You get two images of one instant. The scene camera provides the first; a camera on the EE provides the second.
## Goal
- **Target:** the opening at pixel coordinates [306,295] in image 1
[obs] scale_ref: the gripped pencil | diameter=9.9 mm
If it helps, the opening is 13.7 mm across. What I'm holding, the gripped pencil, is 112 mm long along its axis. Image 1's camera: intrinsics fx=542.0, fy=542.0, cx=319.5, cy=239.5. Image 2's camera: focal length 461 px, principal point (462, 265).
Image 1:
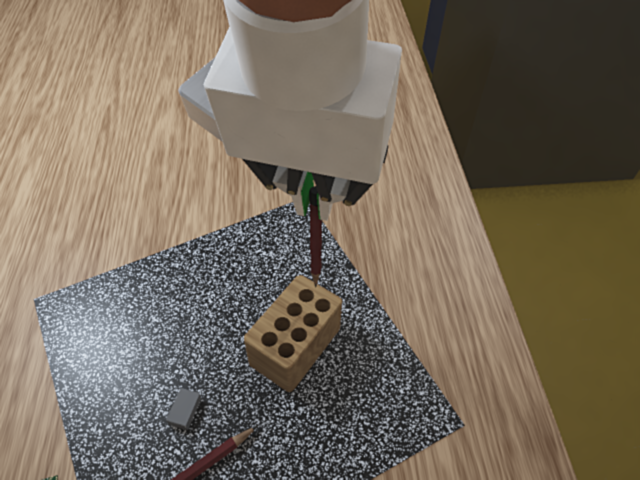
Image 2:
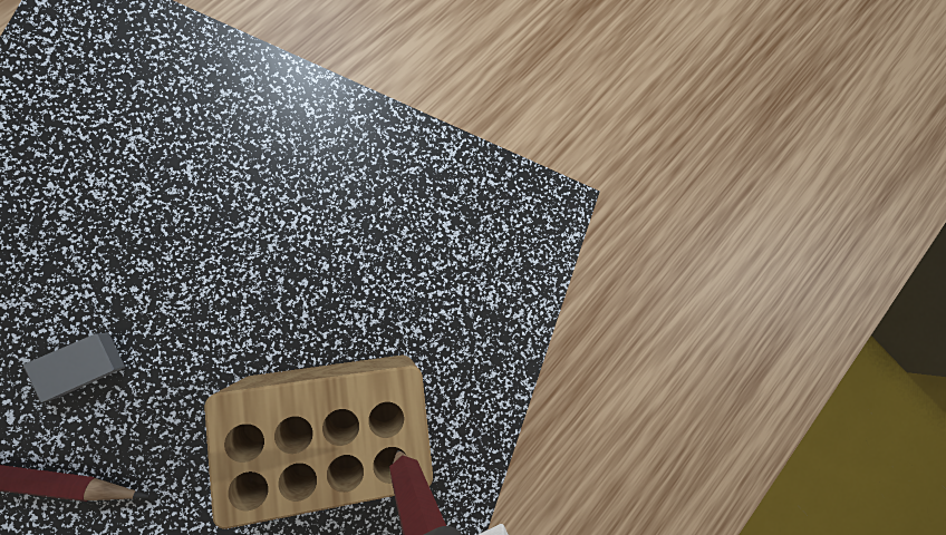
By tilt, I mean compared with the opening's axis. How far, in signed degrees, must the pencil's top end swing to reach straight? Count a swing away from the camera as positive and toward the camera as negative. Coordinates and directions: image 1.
-2.3°
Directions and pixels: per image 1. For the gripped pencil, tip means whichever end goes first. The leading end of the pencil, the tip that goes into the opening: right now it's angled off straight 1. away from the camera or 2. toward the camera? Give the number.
2
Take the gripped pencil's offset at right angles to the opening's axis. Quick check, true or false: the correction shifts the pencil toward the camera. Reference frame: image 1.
False
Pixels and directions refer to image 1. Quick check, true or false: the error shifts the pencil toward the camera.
True
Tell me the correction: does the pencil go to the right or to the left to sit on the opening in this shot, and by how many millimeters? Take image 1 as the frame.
To the left, 7.9 millimeters
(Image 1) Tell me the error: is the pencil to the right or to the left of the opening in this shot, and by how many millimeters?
To the right, 7.9 millimeters
